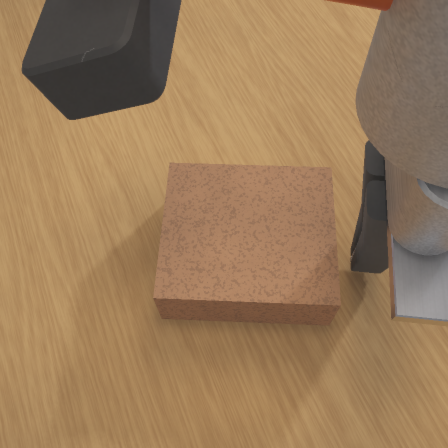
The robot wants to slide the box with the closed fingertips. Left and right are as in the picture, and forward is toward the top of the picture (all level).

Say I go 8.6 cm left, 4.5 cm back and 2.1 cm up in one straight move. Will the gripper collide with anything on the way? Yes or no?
Yes
